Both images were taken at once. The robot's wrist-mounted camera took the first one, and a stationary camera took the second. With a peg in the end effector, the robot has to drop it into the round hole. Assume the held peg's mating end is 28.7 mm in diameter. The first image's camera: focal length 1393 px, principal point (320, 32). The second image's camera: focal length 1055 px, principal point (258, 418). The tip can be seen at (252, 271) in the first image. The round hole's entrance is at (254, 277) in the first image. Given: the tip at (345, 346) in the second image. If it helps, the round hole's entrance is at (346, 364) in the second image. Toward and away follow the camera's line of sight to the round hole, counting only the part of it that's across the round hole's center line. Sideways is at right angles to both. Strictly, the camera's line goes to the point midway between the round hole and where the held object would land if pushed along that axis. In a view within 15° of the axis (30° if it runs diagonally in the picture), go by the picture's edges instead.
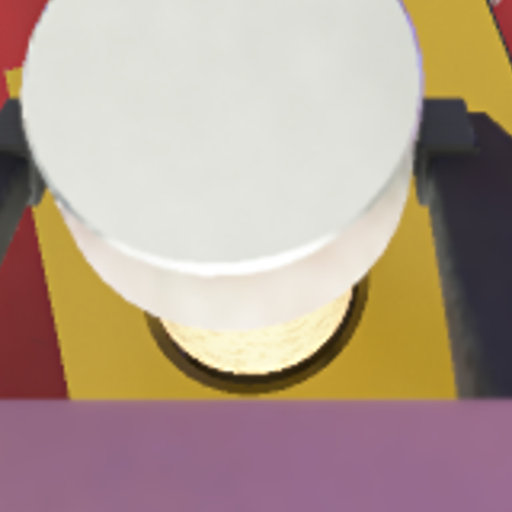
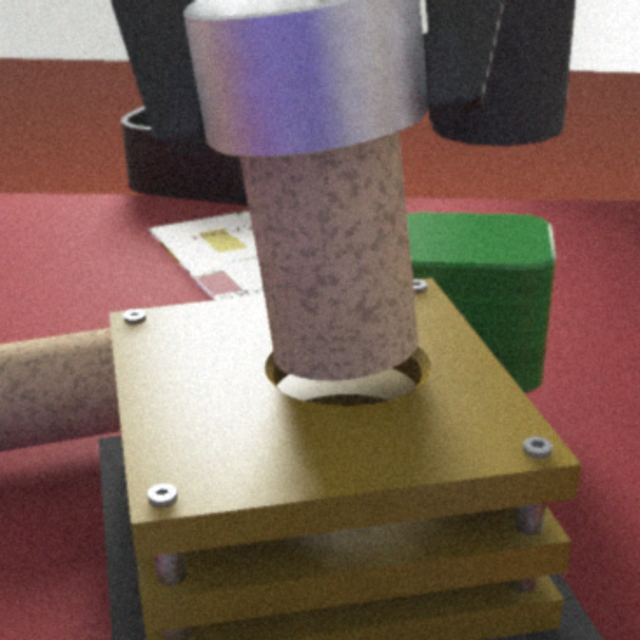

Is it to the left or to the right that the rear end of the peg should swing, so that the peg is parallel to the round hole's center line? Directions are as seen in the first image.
left
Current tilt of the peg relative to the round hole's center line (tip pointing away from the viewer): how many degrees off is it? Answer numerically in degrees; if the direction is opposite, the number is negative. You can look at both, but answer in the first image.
+3
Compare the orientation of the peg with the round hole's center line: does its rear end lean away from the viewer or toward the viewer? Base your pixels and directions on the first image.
toward
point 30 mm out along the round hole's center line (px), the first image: (216, 209)
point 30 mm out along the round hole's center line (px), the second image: (346, 220)
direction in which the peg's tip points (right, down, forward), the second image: [0.16, 0.86, 0.48]
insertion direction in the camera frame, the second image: [0.04, 0.86, 0.50]
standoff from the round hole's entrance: 4.0 mm
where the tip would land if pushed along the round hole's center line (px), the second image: (345, 364)
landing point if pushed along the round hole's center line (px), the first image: (256, 279)
